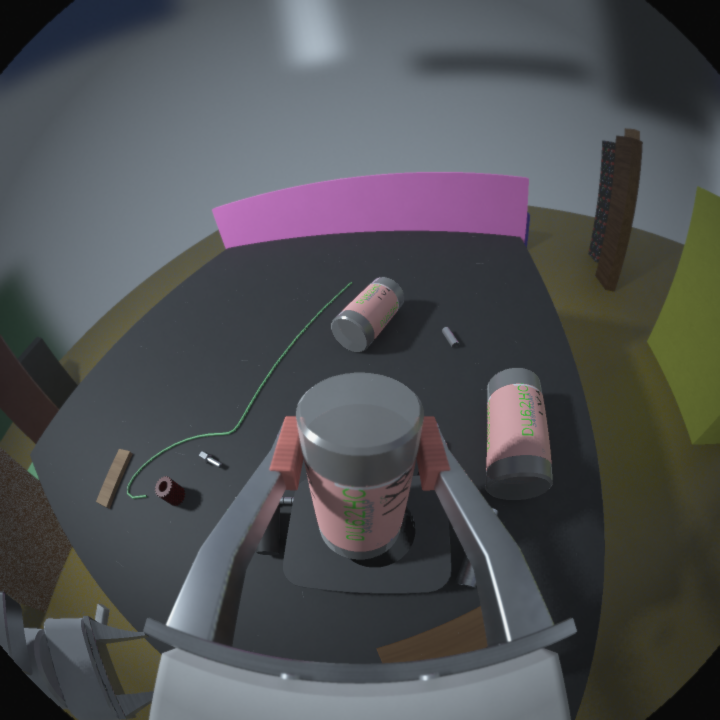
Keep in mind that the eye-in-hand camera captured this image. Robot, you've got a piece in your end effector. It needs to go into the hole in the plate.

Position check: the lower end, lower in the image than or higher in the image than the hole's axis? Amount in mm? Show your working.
Lower end at (360, 524), hole at (375, 530)
Gap along the axis ≈ 11.7 mm
Pushed straight in, it lands at (362, 528)
Its miss has a component of 1.9 px up in the image
Scale that way ≈ 1.34 px/mm
Offset = 1.9 / 1.34 = 1.4 mm
Answer: 1.4 mm higher
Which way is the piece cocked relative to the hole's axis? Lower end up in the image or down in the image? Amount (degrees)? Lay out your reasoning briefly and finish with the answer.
Lower end at (360, 524)
50 mm back along its center line: (360, 481)
If it were straight, that would be at (344, 501)
The difference has a component of 20.7 px up in the image
At about 1.75 px/mm, that's 20.7 / 1.75 = 11.8 mm
Its rear end leans asin(11.8 / 50) = 14° that way, so its lower end points down in the image
Answer: 14° down
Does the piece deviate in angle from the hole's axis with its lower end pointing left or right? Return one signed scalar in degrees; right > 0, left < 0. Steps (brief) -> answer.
Lower end at (360, 524)
50 mm back along its center line: (360, 481)
If it were straight, that would be at (344, 501)
The difference has a component of 14.1 px right
At about 1.91 px/mm, that's 14.1 / 1.91 = 7.4 mm
Its rear end leans asin(7.4 / 50) = 9° that way, so its lower end points left
Answer: -9
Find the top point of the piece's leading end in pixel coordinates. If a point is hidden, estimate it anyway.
(360, 495)
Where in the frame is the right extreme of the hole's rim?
(415, 526)
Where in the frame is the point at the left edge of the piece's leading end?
(323, 522)
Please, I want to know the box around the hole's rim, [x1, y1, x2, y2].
[336, 494, 415, 567]
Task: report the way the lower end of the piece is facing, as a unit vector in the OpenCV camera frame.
[0.00, 0.87, 0.49]
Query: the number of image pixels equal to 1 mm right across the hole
1.5
